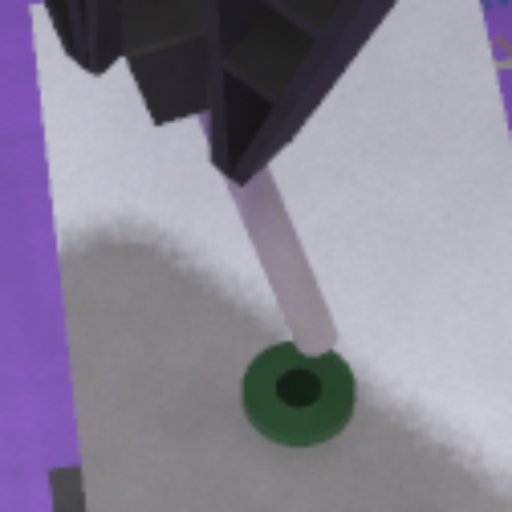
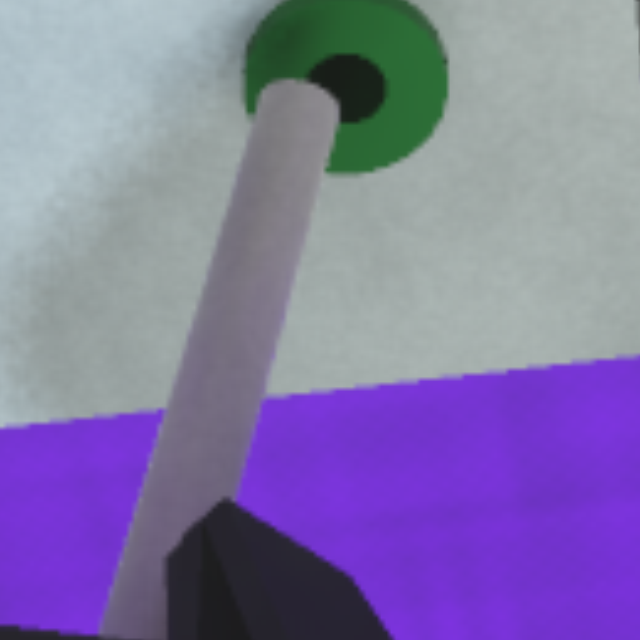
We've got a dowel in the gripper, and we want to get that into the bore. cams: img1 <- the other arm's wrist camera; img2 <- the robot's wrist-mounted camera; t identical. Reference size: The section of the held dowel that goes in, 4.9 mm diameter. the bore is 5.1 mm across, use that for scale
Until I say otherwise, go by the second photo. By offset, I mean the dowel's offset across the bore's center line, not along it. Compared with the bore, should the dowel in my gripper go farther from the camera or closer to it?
It should go farther from the camera.

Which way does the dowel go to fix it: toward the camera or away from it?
Away from the camera, 2.1 mm.

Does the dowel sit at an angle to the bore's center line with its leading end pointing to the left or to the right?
Right

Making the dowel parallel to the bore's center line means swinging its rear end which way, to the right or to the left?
Right

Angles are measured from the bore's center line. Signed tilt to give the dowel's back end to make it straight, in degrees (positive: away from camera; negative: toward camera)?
-17°

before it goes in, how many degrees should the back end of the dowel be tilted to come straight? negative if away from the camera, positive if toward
+17°
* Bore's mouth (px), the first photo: (298, 388)
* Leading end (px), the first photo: (317, 339)
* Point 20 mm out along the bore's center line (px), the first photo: (297, 284)
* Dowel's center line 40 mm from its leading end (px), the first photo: (200, 64)
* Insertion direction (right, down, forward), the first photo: [0.04, 0.61, 0.79]
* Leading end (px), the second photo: (299, 107)
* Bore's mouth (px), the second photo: (345, 89)
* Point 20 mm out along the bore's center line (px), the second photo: (351, 283)
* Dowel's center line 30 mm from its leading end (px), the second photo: (173, 548)
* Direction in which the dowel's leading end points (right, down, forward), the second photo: [0.24, -0.73, 0.64]
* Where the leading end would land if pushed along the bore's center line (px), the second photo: (299, 60)
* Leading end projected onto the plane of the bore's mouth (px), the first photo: (317, 366)

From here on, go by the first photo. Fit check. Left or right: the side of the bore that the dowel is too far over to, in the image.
Right

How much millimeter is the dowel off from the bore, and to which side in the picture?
2.1 mm to the right
